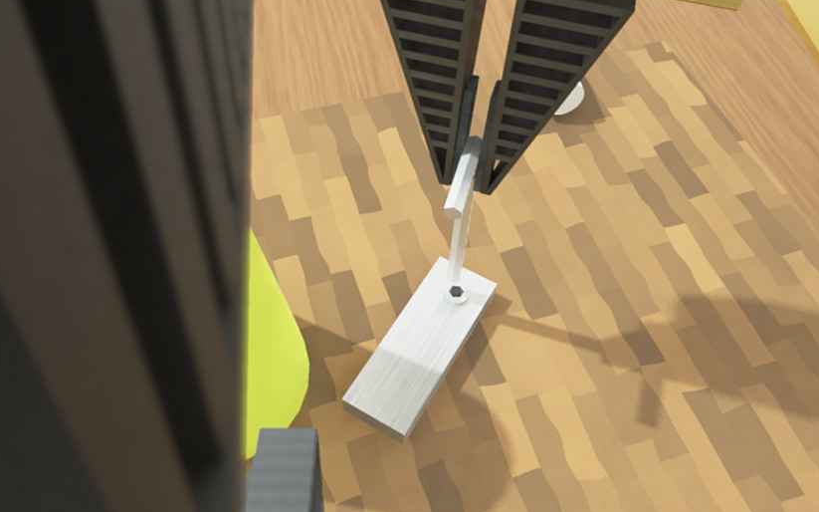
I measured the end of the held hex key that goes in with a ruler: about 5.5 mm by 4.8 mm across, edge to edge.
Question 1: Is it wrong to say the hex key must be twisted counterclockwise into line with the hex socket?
Yes
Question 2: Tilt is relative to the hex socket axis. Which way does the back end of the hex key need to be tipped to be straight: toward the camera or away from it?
The back end needs to be tipped away from the camera.
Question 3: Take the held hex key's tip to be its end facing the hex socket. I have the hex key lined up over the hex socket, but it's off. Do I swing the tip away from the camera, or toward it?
Toward the camera.
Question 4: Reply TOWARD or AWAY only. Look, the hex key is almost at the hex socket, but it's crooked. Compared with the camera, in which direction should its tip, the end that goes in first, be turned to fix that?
TOWARD
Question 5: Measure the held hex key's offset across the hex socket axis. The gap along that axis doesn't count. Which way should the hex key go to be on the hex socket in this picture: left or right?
right
